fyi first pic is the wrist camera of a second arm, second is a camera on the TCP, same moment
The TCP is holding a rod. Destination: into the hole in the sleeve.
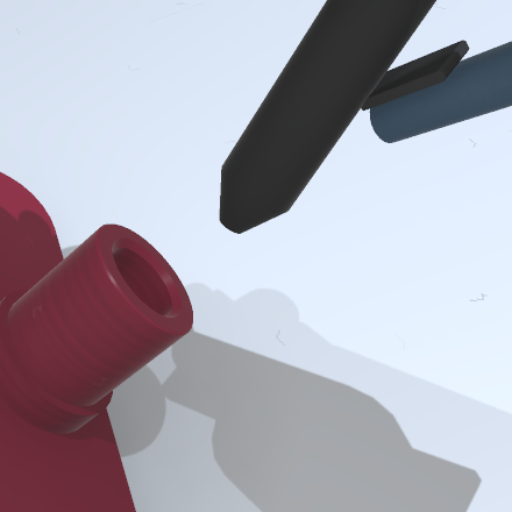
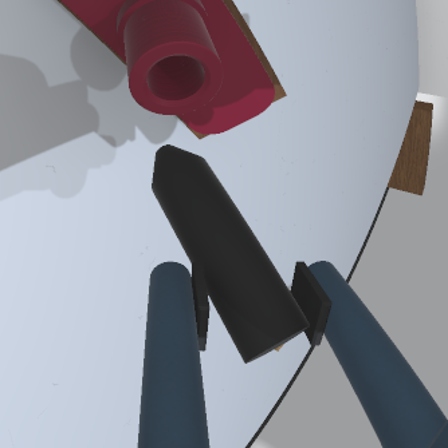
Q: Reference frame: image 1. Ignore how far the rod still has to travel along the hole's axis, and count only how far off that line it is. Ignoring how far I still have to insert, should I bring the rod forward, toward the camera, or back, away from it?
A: I should bring it forward.

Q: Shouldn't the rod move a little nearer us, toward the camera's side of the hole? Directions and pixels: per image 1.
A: Yes

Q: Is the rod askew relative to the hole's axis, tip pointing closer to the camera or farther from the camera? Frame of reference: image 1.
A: farther

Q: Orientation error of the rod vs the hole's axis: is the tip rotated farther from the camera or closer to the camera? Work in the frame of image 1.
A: farther

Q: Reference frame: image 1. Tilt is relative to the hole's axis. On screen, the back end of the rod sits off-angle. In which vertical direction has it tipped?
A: Up

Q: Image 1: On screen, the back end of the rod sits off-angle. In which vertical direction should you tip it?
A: Down
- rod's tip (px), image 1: (230, 225)
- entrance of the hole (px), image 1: (148, 277)
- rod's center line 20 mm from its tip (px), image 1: (289, 137)
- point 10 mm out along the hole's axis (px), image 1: (187, 244)
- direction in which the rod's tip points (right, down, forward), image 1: [-0.50, 0.75, 0.44]
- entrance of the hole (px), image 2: (176, 81)
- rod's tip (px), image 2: (164, 151)
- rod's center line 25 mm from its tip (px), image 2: (211, 230)
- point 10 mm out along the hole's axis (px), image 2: (183, 107)
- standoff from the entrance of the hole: 15.1 mm
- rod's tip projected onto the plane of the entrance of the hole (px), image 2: (157, 111)
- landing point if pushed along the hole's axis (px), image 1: (173, 271)
